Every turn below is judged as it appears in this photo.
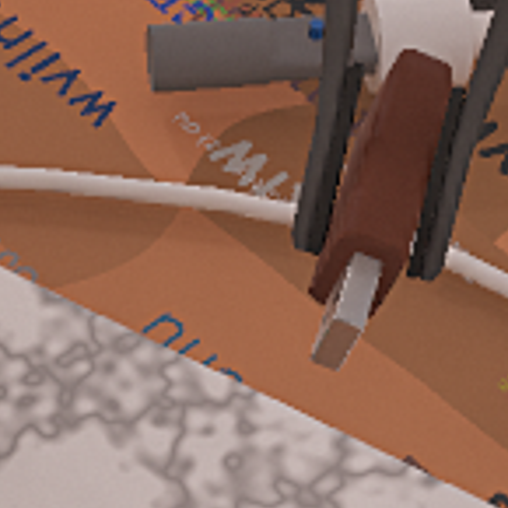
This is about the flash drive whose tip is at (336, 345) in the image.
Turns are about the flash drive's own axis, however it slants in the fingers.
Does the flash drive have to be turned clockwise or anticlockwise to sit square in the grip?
Anticlockwise
